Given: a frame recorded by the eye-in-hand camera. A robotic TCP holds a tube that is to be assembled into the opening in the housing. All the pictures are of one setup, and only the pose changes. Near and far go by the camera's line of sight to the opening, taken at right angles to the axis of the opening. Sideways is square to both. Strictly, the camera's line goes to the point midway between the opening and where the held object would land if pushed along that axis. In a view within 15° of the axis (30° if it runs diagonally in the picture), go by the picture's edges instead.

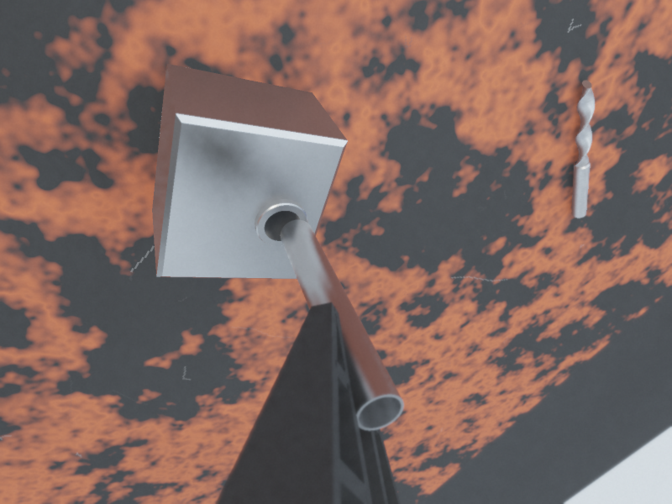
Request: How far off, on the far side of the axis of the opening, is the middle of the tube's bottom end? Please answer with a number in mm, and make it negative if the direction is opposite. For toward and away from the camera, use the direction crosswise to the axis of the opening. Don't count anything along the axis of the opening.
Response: 4

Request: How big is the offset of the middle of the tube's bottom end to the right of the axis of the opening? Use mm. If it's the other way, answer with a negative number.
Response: 3
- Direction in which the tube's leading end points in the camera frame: [-0.30, -0.53, 0.79]

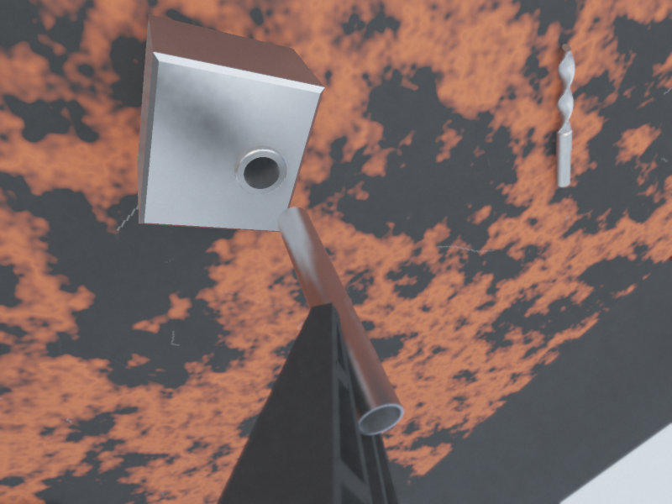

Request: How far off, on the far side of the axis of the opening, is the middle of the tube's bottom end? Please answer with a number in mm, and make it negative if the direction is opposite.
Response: 10

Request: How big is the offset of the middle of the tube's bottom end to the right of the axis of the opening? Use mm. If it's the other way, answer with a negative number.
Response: 3

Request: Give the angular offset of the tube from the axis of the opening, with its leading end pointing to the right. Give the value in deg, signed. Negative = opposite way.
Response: 0
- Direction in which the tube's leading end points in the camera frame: [-0.31, -0.61, 0.73]

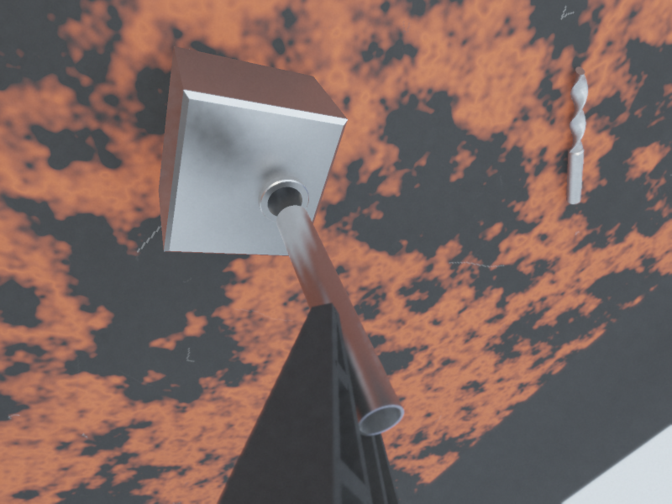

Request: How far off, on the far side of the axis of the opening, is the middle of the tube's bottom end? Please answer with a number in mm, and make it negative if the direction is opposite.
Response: 0

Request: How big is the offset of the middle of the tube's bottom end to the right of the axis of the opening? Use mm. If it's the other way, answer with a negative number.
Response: 0

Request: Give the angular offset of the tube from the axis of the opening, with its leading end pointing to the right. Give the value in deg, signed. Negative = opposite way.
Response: 0
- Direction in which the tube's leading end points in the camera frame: [-0.32, -0.62, 0.72]

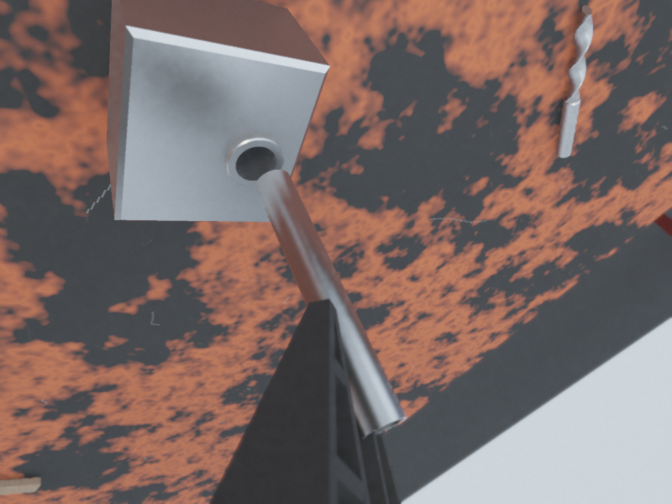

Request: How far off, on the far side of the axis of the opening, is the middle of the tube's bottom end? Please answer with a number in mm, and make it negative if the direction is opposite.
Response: 5

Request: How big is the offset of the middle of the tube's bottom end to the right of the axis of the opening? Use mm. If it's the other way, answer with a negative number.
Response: 2

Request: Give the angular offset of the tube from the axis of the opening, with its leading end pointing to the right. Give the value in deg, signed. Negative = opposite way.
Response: -1
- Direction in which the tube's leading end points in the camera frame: [-0.40, -0.80, 0.45]

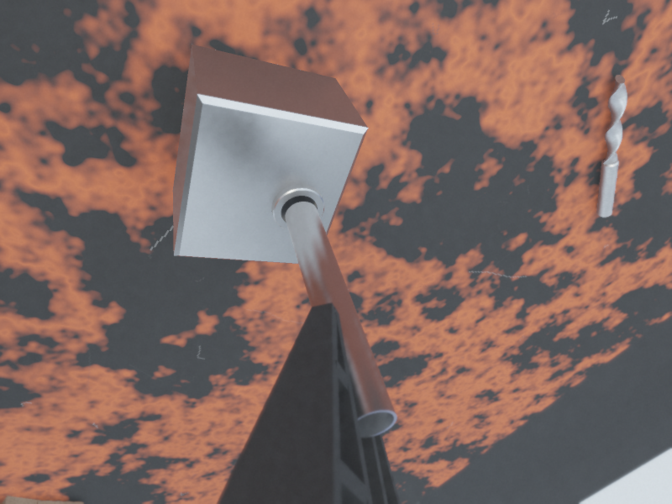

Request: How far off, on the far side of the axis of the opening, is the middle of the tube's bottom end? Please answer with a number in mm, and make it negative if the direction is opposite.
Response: 0

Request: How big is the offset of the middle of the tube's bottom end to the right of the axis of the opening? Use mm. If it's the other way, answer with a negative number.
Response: 0

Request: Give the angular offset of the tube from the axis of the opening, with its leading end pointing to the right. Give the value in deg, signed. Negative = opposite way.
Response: 0
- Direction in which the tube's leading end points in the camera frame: [-0.25, -0.65, 0.72]

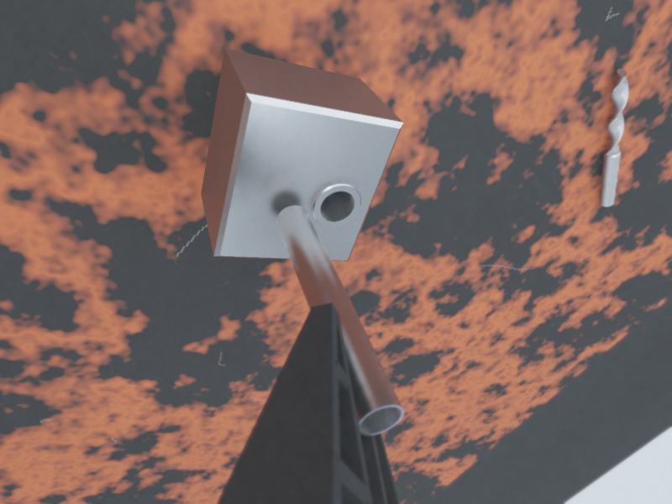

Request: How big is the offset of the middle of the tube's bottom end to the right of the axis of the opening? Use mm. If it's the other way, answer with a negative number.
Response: -15

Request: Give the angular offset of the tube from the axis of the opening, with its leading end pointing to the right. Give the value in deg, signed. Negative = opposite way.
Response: 0
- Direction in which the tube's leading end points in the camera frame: [-0.32, -0.62, 0.72]

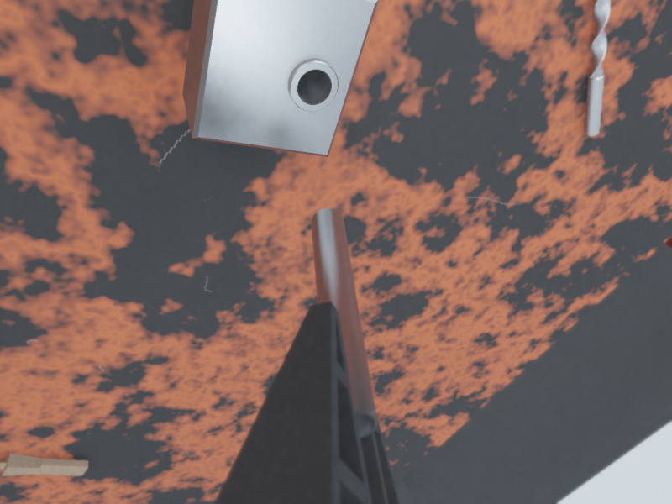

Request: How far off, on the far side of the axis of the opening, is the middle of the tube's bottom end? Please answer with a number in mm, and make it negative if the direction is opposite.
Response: 26

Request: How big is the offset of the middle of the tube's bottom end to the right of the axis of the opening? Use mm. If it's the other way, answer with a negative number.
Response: -19

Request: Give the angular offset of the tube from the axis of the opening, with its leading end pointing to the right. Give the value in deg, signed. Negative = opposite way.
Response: 11
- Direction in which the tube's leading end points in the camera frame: [-0.08, -0.62, 0.78]

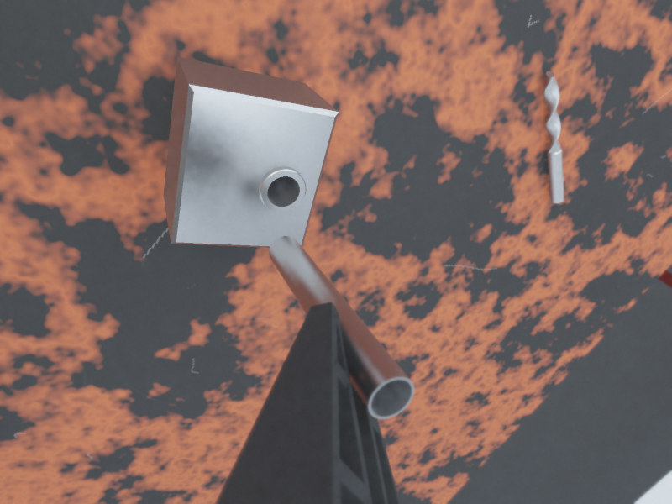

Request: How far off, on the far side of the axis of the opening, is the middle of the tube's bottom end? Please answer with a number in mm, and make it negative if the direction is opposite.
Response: 7

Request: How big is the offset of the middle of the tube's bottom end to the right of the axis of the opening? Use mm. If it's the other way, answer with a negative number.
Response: -9

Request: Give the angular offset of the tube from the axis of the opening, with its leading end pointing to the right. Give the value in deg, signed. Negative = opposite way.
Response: -5
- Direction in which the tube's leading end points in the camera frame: [-0.39, -0.41, 0.83]
